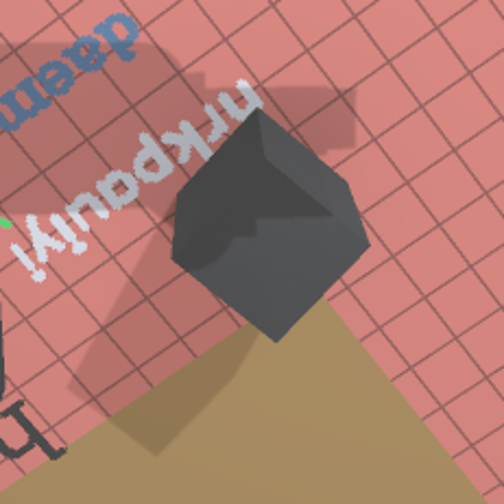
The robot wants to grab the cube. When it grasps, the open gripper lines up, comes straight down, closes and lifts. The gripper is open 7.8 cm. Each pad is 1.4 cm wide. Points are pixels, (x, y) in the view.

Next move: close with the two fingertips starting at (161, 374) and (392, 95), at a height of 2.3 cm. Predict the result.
It's held firmly, and lifts cleanly.
